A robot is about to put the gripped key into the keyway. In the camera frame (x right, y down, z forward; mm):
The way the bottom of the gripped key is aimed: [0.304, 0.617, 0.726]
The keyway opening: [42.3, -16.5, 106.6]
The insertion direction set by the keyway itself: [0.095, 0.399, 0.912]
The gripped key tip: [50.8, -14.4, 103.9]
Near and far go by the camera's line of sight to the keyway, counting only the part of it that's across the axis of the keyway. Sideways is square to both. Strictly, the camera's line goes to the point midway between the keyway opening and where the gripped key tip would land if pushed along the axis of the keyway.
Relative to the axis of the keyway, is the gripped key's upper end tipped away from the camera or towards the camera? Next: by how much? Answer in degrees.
7 degrees away
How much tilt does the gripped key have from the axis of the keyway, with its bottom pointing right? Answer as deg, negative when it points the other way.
19
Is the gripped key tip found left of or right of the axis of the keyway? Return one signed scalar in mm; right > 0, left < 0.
8.8
